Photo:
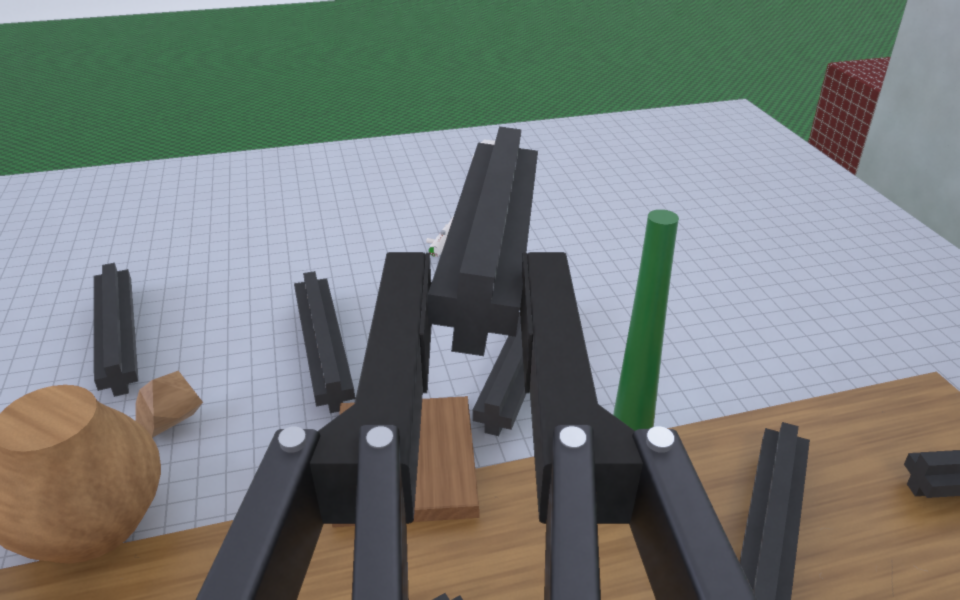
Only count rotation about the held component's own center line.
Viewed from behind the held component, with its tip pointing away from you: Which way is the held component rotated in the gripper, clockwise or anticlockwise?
Clockwise

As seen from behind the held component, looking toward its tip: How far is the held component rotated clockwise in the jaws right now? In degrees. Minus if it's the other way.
6

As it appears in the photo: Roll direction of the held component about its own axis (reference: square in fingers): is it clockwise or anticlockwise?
Clockwise

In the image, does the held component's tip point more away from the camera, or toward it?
Away
